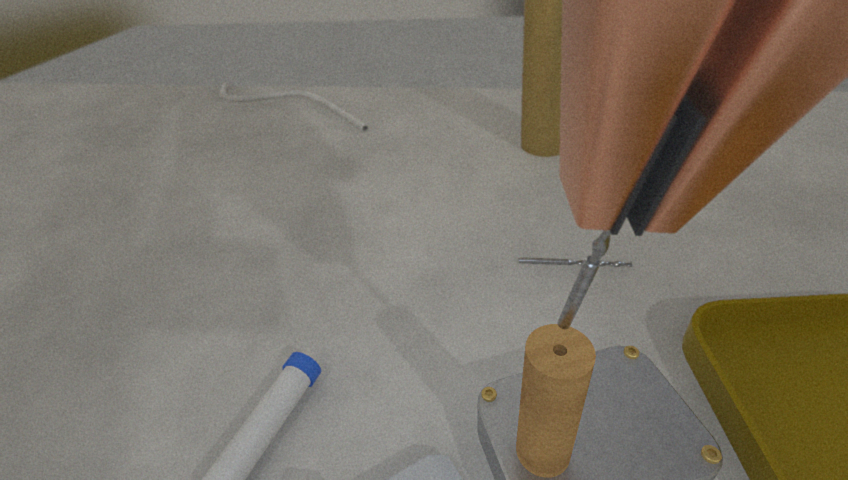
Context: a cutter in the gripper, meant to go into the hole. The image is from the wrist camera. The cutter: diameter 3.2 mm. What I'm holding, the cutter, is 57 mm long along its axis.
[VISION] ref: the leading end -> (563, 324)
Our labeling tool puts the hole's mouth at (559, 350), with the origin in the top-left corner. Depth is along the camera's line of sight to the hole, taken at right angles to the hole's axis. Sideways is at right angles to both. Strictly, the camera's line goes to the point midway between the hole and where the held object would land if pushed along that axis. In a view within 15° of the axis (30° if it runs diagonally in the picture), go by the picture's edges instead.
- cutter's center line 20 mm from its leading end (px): (585, 276)
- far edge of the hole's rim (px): (560, 344)
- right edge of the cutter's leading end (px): (570, 326)
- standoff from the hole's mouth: 6 mm
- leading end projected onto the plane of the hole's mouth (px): (560, 340)

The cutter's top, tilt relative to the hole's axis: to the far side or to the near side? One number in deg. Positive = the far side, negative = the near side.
-8

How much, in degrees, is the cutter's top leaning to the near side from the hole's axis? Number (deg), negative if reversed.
8

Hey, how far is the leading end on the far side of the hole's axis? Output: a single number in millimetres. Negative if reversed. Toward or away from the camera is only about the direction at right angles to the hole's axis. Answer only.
3
